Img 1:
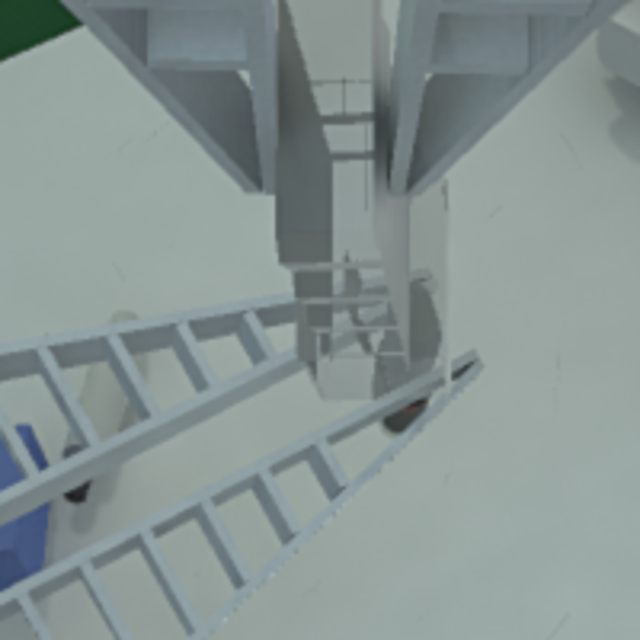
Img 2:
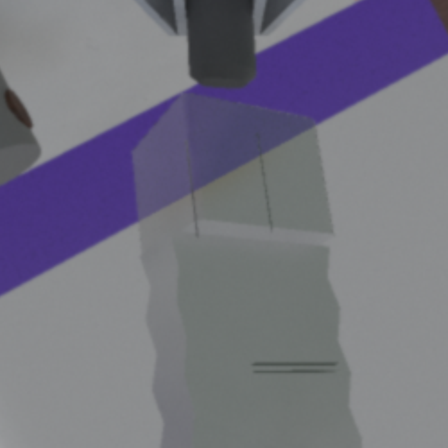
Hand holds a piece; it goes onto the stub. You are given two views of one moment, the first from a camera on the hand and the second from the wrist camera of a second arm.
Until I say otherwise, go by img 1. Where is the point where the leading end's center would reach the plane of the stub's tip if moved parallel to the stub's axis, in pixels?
(381, 341)
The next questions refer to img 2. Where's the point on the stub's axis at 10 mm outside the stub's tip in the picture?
(226, 142)
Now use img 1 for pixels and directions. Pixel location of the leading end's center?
(384, 316)
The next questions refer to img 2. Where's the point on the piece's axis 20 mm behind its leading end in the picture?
(238, 261)
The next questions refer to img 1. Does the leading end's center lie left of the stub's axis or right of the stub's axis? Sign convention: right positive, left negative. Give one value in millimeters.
-4.2
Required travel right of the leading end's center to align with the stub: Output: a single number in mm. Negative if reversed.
4.2
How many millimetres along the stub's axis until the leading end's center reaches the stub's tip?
11.3 mm
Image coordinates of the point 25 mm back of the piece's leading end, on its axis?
(365, 246)
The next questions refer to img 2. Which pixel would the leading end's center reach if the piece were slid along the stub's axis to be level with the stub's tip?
(218, 64)
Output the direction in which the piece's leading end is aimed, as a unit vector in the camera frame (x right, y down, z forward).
[-0.11, -0.96, 0.27]
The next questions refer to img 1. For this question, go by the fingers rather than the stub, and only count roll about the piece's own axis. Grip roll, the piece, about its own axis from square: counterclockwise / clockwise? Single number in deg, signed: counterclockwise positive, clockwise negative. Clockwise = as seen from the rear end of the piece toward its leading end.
0
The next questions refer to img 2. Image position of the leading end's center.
(221, 135)
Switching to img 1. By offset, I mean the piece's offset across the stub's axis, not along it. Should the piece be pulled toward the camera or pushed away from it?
pushed
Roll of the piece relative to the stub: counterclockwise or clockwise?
Clockwise
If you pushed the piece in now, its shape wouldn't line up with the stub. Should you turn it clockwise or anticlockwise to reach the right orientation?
Turn it anticlockwise.
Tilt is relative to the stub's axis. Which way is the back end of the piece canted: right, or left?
It's canted left.
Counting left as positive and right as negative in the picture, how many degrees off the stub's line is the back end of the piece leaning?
7°
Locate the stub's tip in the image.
(415, 316)
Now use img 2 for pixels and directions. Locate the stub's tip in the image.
(223, 83)
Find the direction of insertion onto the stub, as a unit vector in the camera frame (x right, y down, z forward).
[-0.04, -0.98, 0.17]
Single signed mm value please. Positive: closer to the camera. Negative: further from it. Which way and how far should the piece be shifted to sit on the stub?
-6.0
